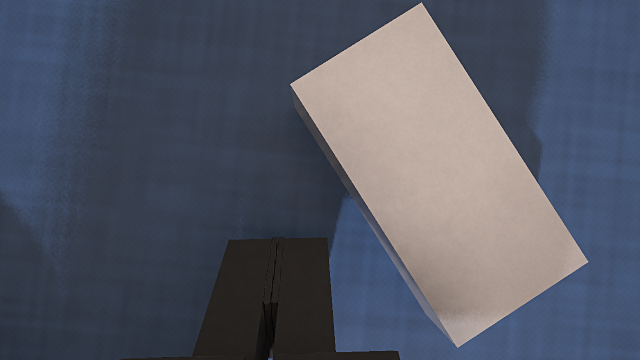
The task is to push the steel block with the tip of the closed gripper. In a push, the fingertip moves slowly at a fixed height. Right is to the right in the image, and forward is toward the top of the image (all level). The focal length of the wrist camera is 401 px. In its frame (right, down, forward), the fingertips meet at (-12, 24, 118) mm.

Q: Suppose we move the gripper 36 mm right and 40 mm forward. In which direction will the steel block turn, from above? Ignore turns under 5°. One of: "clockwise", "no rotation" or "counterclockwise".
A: clockwise
